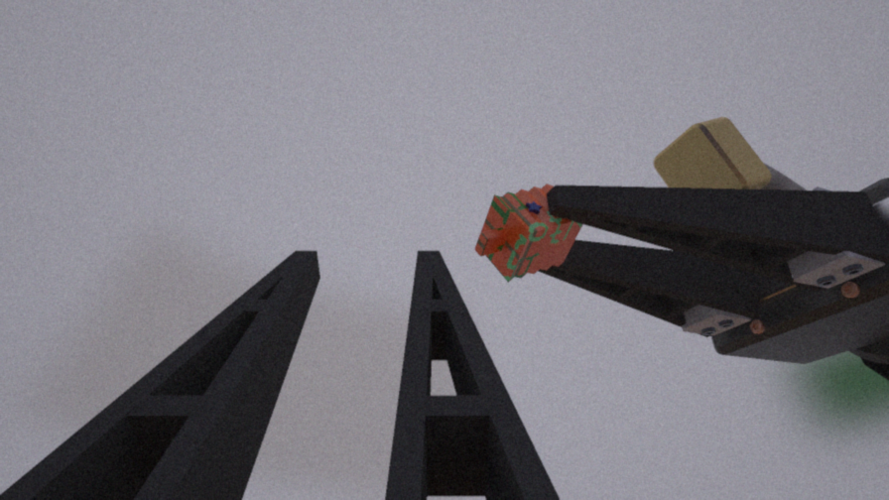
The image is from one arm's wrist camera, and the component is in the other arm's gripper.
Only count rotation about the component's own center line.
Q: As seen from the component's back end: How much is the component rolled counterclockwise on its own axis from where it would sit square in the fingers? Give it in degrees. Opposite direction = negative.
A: -19.4

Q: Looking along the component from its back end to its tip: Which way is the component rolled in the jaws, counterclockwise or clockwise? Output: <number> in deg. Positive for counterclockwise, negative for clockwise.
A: -19.4
